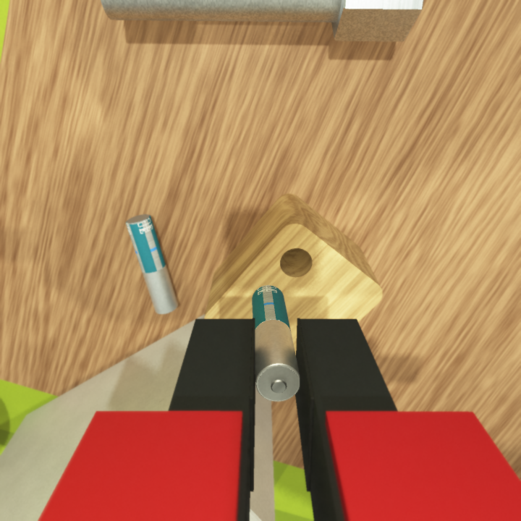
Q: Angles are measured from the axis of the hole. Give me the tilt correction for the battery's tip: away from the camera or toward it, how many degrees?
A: Toward the camera, 4°

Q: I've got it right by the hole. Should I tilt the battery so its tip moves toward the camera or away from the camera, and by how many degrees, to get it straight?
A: Tip toward the camera, 4°

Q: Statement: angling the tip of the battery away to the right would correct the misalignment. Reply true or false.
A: true

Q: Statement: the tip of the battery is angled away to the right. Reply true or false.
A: false

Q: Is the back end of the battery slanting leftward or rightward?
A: It slants rightward.

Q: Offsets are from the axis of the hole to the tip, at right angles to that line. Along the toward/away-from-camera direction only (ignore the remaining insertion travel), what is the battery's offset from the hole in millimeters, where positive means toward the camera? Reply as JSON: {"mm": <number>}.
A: {"mm": -4}

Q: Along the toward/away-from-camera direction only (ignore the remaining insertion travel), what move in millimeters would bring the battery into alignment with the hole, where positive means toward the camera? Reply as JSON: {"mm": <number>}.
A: {"mm": 4}

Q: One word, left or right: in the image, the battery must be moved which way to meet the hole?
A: right

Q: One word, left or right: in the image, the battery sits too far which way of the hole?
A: left
